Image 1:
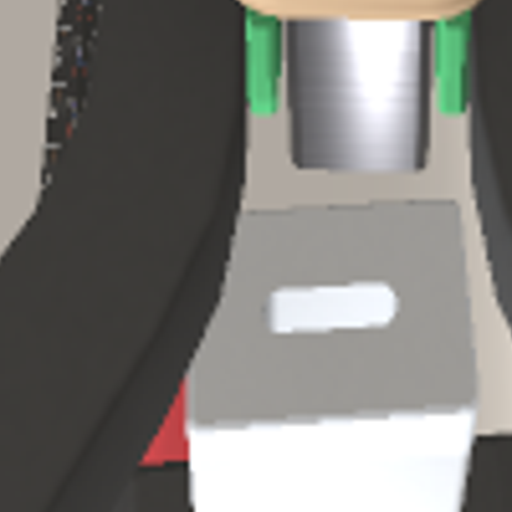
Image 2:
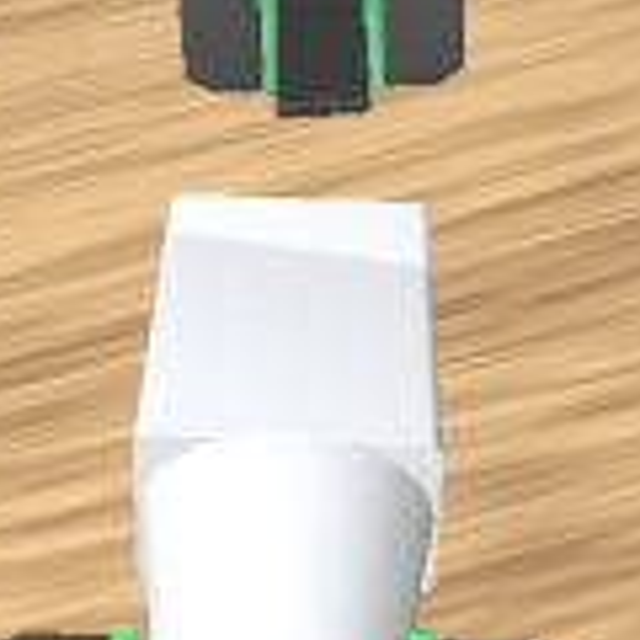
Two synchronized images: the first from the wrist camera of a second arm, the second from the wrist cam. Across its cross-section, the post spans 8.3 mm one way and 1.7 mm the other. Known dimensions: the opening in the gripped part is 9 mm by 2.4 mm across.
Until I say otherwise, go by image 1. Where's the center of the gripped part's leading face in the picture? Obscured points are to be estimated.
(329, 307)
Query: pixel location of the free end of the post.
(359, 158)
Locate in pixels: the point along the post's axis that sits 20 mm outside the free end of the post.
(360, 297)
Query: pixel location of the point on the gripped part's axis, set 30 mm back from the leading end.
(323, 472)
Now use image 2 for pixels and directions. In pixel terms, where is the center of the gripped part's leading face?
(298, 263)
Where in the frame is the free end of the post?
(322, 110)
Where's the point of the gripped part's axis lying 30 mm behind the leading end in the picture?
(282, 591)
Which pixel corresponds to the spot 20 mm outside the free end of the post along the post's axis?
(325, 264)
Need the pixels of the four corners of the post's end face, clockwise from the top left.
(279, 109), (365, 104), (366, 112), (280, 117)
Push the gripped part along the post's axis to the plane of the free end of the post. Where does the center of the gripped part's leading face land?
(298, 107)
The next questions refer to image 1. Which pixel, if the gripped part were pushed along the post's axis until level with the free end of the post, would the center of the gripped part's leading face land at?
(325, 167)
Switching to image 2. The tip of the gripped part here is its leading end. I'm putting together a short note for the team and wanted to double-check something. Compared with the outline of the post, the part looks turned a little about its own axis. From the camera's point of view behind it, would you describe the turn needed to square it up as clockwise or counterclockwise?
Counterclockwise
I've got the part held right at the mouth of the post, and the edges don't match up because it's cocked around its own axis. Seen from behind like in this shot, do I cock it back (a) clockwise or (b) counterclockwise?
b
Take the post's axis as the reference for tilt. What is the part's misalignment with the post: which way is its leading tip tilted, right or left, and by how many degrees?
Right, 2 degrees
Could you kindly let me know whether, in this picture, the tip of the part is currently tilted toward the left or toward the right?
The tip is tilted toward the right.
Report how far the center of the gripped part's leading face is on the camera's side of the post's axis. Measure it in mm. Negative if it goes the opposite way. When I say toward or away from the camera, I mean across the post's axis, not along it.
0.4
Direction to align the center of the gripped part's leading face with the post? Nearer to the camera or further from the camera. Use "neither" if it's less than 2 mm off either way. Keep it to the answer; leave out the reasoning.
neither
